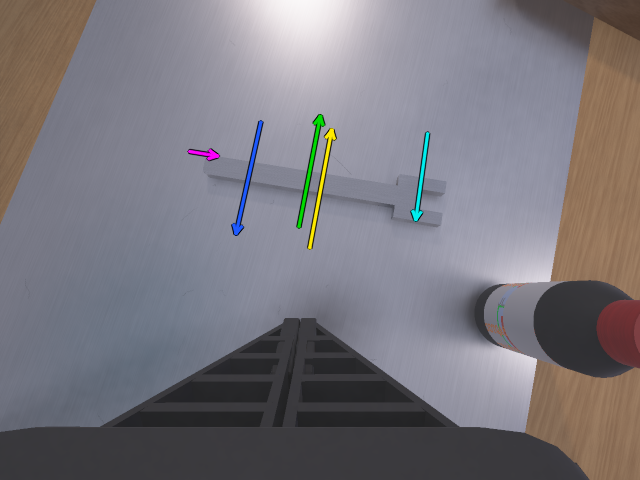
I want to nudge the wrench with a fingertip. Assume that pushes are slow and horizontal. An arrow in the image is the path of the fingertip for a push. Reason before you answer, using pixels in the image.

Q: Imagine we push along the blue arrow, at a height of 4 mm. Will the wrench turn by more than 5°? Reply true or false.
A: Center of mass: (332, 186)
Path: (260, 122) to (236, 233)
Looking along the push, its line passes 67 mm right of the center of mass.
Pushing on the right turns it counterclockwise.
Answer: true
